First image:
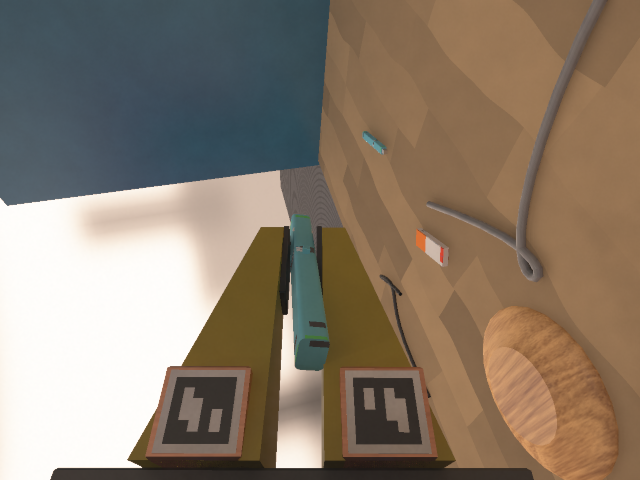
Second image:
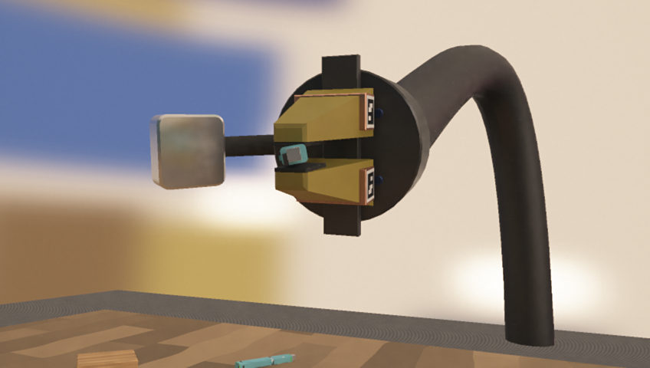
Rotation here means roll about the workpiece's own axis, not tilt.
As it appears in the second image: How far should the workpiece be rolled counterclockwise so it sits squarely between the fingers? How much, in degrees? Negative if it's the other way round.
-9
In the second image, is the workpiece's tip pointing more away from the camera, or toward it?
Toward
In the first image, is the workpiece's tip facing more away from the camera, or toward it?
Away
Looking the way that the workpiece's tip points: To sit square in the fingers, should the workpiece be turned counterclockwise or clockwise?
Counterclockwise
